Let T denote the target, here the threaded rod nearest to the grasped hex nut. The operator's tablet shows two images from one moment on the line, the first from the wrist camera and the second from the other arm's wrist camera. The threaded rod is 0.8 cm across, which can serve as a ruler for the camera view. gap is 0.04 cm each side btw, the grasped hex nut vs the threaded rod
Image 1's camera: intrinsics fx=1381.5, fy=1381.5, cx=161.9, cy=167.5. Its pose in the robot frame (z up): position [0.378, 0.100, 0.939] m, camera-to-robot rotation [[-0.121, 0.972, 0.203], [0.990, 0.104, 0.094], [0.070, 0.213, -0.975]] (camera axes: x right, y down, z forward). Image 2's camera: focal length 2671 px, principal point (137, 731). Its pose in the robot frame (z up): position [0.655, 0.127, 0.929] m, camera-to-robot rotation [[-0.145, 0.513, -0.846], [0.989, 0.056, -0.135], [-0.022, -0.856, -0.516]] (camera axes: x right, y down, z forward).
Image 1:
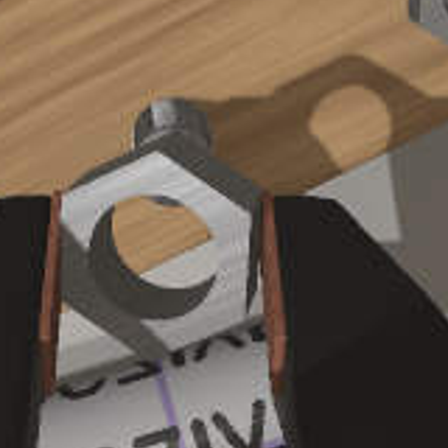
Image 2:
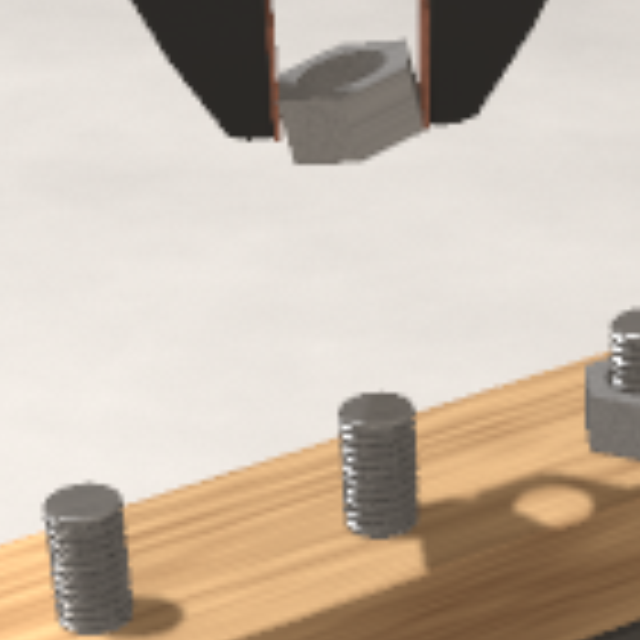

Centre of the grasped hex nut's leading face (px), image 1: (172, 229)
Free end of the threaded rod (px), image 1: (173, 167)
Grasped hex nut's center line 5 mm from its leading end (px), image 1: (158, 250)
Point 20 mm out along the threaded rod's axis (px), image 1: (174, 231)
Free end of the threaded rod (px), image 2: (376, 407)
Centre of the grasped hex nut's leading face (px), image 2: (359, 135)
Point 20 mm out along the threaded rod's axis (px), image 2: (367, 224)
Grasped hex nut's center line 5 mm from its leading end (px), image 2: (346, 87)
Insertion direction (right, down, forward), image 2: [0.09, 0.83, 0.54]
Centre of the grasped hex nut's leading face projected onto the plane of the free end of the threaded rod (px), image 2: (372, 396)
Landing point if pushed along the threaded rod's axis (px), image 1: (170, 139)

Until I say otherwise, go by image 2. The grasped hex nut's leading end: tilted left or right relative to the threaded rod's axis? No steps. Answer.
Right

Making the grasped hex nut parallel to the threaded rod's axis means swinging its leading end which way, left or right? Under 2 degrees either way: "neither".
Left

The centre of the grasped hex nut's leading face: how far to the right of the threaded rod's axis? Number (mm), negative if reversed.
-0.4

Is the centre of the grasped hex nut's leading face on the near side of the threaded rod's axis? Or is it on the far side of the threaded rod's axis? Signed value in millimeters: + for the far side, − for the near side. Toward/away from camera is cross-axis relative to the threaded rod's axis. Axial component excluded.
2.6

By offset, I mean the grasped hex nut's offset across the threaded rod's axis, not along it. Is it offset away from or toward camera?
Away
